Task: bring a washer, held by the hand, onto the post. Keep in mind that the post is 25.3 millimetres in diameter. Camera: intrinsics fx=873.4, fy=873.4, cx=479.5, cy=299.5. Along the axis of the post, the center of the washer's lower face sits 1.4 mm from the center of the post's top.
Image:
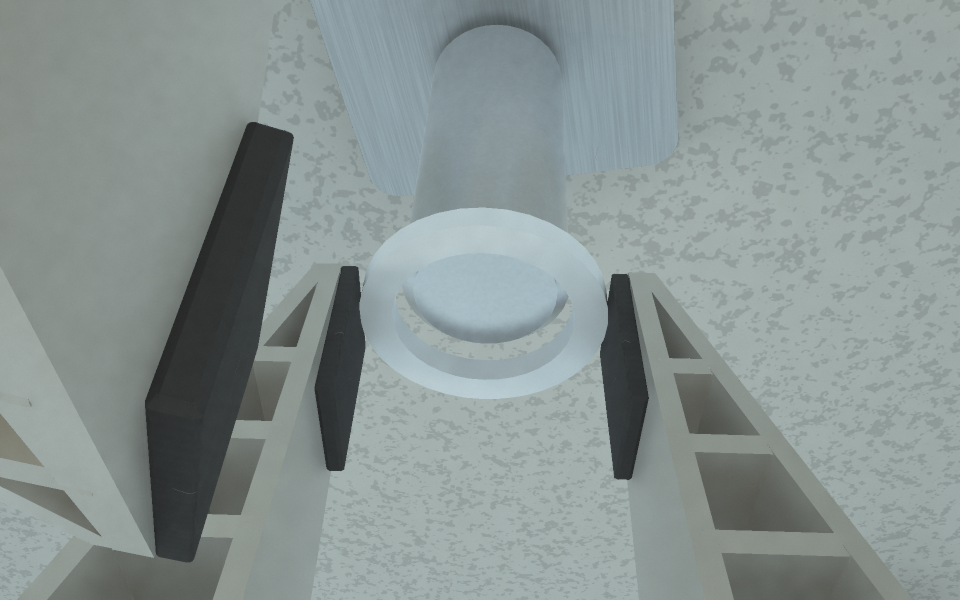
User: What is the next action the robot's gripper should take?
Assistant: It's lined up and straight, so slide it straight on.
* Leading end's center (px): [484, 301]
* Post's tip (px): [485, 294]
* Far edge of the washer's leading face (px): [479, 379]
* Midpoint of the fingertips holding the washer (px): [483, 310]
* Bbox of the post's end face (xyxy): [413, 240, 557, 343]
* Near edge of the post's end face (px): [488, 240]
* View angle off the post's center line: 44 deg
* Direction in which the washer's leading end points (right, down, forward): [0.04, -0.70, 0.71]
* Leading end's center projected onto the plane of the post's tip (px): [484, 294]
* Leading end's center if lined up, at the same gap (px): [484, 301]
